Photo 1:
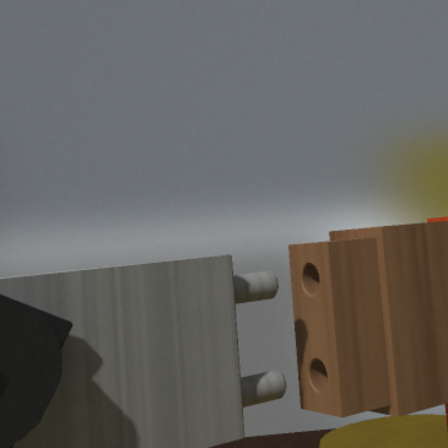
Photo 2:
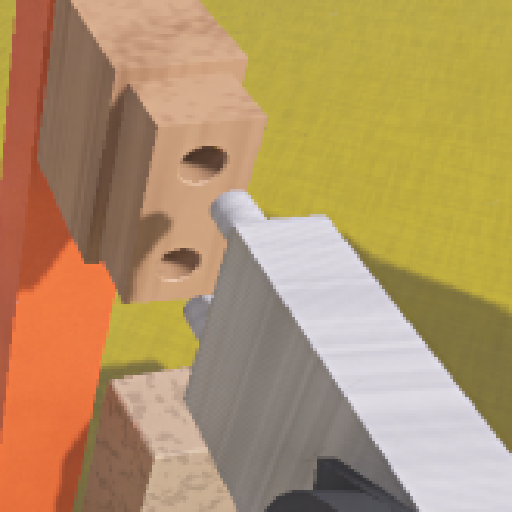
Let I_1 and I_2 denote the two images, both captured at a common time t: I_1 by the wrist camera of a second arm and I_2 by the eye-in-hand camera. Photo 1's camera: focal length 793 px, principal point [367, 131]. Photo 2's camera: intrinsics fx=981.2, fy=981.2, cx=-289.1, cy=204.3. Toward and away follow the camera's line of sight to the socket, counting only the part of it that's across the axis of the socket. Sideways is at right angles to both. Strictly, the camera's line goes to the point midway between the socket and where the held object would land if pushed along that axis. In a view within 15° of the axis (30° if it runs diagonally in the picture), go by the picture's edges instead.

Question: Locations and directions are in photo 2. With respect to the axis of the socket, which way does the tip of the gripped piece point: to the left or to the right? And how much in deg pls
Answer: 0°

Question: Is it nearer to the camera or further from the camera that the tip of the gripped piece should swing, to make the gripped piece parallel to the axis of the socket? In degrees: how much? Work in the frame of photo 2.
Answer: 0°

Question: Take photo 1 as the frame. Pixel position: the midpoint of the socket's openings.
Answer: [313, 327]

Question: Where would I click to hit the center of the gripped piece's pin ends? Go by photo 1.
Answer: [276, 333]

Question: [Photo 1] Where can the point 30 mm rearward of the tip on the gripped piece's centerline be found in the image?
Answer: [116, 362]

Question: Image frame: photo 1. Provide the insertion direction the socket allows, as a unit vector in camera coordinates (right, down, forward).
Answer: [0.79, 0.01, 0.62]

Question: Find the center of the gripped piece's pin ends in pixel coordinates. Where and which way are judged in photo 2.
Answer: [213, 256]

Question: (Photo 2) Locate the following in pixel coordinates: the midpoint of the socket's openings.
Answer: [189, 217]

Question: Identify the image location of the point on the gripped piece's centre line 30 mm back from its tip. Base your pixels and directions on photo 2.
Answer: [322, 437]

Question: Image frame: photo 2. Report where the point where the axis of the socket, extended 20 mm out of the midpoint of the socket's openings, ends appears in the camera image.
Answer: [252, 318]

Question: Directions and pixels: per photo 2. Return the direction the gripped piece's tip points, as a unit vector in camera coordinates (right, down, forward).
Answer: [0.01, -0.62, 0.79]

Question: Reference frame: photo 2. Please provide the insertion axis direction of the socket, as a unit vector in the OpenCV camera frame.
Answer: [0.00, -0.61, 0.79]

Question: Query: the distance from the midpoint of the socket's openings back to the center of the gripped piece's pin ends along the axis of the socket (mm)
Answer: 8.3 mm

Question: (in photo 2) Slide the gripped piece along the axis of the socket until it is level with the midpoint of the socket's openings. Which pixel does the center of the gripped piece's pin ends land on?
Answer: [189, 217]

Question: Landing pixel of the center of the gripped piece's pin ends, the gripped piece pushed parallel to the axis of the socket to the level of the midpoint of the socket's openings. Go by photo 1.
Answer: [313, 327]

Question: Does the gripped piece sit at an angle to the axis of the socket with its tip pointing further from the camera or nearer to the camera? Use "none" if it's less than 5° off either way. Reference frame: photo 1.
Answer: none
